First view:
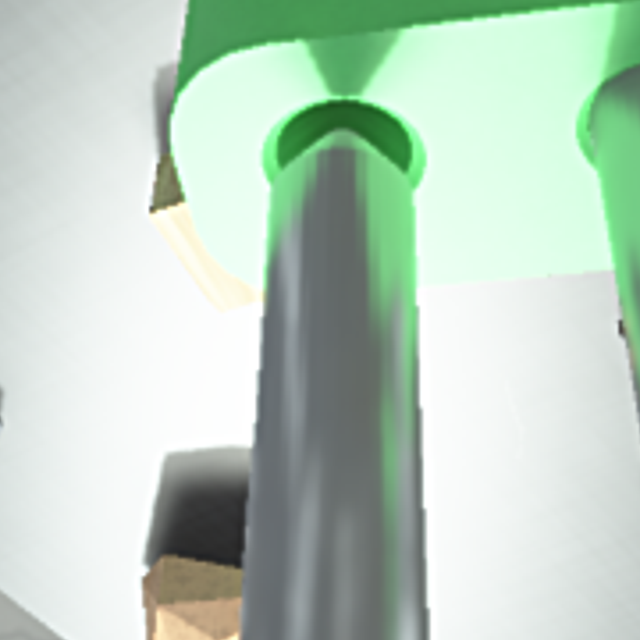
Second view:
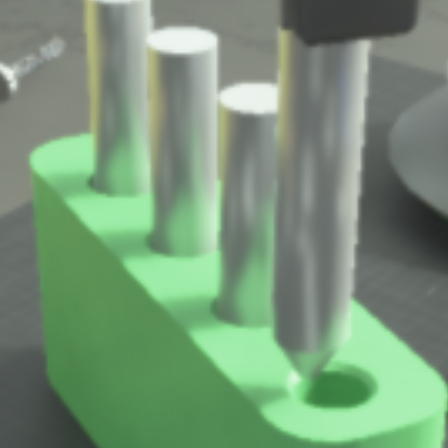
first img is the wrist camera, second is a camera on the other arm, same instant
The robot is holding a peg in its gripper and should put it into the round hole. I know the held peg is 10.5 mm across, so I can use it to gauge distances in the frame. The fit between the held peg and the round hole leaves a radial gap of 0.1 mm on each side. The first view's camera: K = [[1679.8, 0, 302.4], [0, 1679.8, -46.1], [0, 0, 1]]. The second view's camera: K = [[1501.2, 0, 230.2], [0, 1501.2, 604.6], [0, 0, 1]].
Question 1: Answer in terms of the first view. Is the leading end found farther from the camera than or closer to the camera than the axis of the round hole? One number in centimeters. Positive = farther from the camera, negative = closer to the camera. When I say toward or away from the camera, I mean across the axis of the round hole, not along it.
-0.4
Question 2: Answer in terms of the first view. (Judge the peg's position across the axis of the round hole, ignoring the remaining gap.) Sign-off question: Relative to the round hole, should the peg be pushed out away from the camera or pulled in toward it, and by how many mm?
Out away from the camera, 4 mm
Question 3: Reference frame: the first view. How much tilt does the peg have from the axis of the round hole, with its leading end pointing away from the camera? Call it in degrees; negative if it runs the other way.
0
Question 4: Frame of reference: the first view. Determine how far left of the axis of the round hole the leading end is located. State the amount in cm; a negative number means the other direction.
0.0
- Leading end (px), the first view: [342, 144]
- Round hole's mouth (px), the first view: [343, 160]
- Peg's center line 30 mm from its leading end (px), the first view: [337, 478]
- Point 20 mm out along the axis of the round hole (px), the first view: [340, 361]
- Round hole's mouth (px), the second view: [332, 385]
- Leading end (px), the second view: [307, 374]
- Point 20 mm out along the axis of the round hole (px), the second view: [340, 251]
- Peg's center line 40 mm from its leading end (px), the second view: [321, 83]
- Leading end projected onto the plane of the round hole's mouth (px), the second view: [306, 389]
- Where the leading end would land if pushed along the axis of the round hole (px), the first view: [342, 123]
